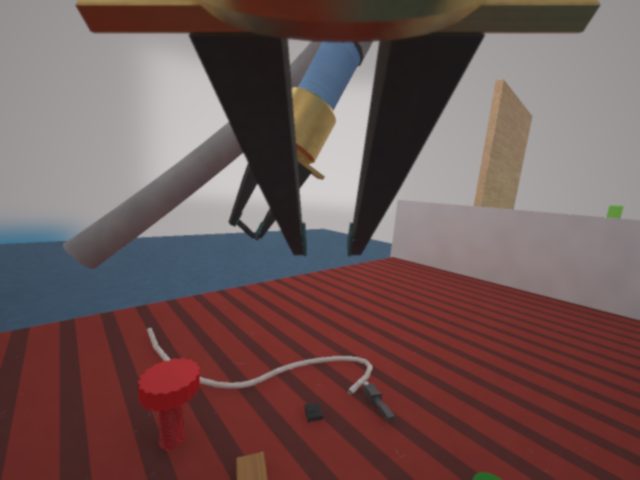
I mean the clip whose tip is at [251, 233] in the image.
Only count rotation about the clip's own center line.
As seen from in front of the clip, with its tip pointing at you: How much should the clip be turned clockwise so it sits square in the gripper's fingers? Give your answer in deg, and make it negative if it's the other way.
-17
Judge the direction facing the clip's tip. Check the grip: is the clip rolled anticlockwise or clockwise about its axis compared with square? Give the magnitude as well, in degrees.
clockwise, 17°
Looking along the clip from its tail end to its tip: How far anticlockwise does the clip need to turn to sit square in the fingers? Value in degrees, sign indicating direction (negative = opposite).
-17
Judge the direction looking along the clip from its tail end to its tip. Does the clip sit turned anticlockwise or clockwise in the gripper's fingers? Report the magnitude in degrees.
anticlockwise, 17°
